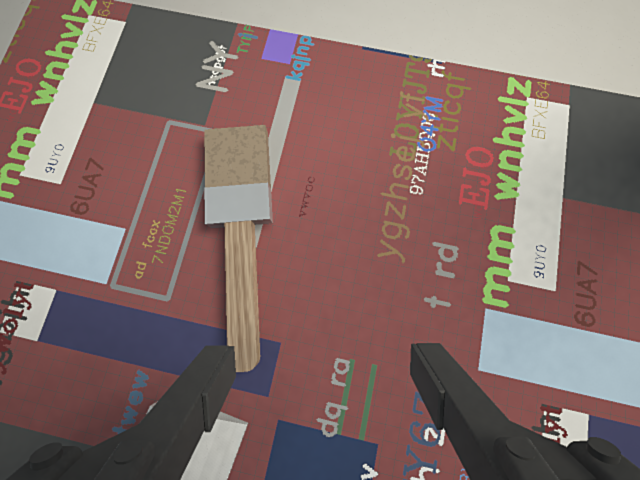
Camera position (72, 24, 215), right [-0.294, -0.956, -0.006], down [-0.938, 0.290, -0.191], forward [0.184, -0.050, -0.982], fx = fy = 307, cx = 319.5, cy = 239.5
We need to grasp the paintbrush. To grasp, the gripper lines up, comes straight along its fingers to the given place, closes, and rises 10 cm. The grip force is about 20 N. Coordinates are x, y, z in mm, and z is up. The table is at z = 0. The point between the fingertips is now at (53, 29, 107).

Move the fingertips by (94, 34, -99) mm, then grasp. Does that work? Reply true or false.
true

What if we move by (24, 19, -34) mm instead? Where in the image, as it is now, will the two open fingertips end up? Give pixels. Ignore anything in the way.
(203, 305) and (330, 303)

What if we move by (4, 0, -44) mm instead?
(259, 334) and (381, 333)
